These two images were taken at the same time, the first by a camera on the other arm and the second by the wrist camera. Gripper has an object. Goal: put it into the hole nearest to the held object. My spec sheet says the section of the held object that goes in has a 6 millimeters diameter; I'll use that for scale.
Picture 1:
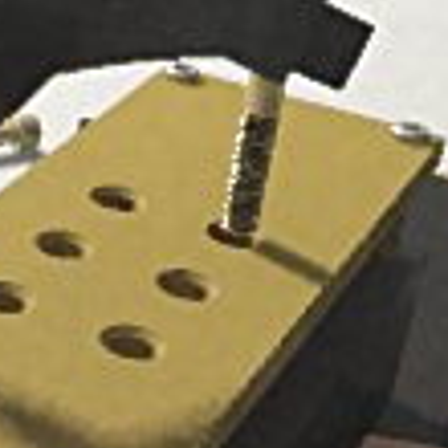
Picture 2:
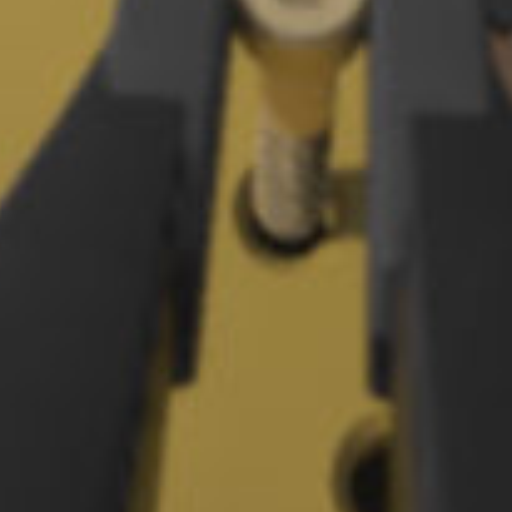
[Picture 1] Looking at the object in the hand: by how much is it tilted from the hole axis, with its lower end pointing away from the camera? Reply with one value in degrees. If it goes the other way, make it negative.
0
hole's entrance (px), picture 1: [236, 234]
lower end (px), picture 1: [239, 227]
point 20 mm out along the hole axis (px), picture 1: [257, 122]
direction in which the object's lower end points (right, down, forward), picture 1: [-0.05, 0.88, 0.48]
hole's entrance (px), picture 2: [290, 209]
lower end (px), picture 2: [291, 199]
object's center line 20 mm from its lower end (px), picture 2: [297, 102]
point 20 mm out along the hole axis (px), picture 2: [296, 113]
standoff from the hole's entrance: 1.3 mm
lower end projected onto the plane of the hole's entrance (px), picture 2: [291, 205]
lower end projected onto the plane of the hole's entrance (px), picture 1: [237, 233]
